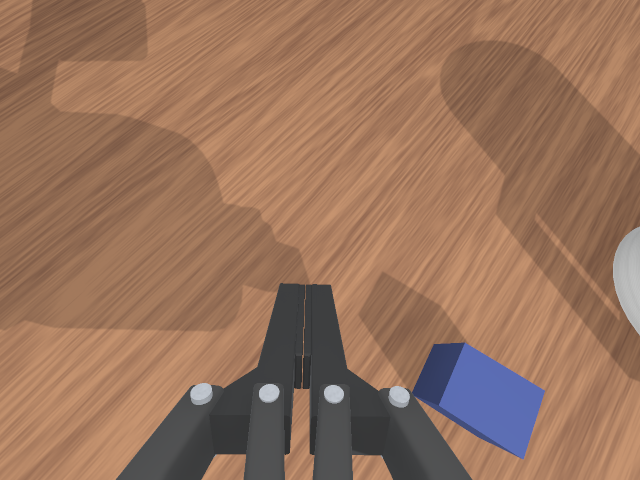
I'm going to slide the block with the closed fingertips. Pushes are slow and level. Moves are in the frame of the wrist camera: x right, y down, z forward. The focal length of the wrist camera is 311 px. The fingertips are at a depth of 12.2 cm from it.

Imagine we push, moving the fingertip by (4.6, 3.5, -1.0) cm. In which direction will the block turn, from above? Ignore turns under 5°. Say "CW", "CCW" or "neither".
CCW

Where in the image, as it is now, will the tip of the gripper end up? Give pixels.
(431, 401)

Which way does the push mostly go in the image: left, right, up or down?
right
